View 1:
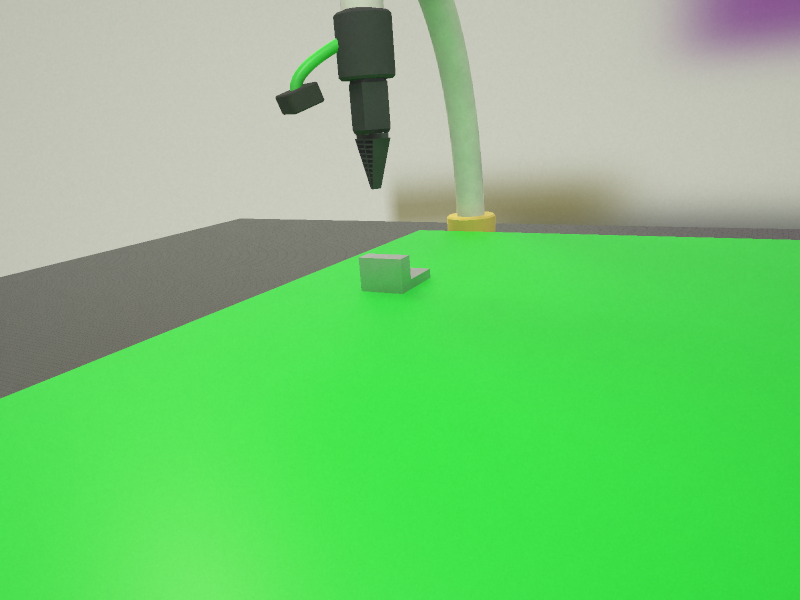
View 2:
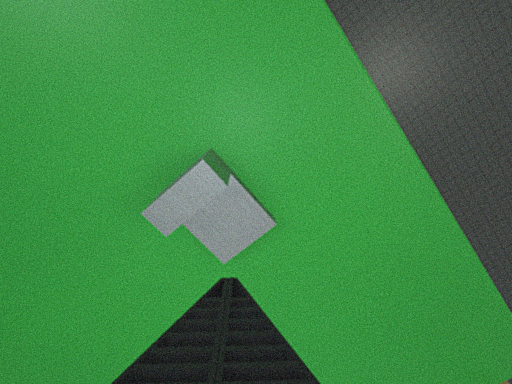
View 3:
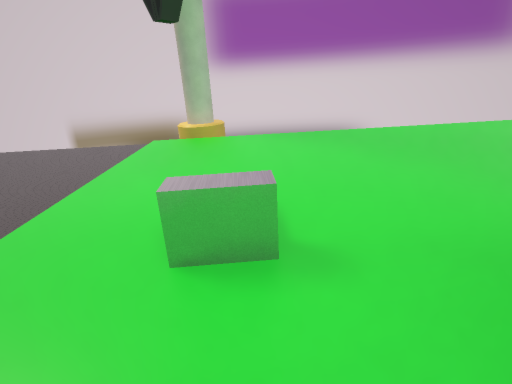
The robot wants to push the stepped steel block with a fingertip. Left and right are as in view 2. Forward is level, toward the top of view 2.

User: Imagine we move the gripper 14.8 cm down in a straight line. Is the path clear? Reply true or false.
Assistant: false
